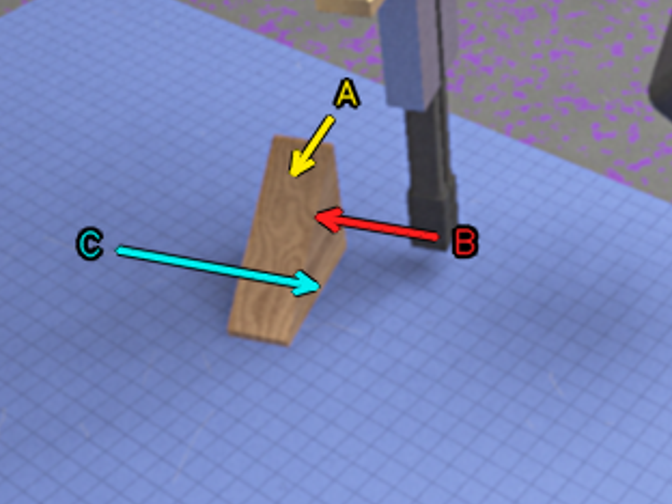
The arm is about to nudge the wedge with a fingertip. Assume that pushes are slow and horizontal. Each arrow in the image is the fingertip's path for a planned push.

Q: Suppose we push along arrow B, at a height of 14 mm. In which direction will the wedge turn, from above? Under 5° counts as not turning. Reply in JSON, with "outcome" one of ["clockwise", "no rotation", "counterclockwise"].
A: {"outcome": "counterclockwise"}
